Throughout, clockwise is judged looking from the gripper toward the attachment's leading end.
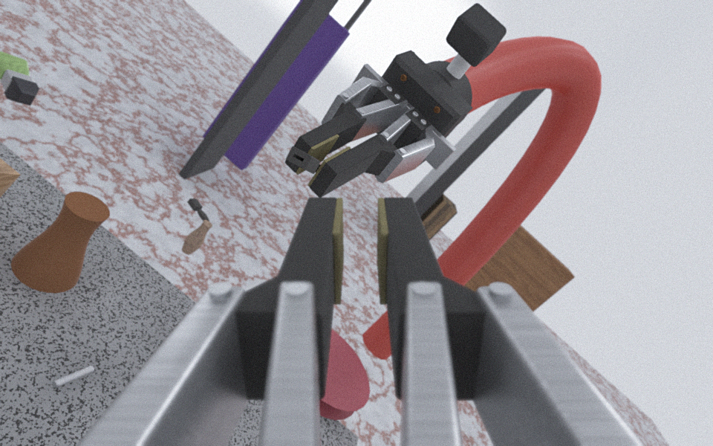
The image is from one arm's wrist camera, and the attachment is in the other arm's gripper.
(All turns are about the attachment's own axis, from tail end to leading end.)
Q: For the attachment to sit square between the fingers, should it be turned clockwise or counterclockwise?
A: Counterclockwise
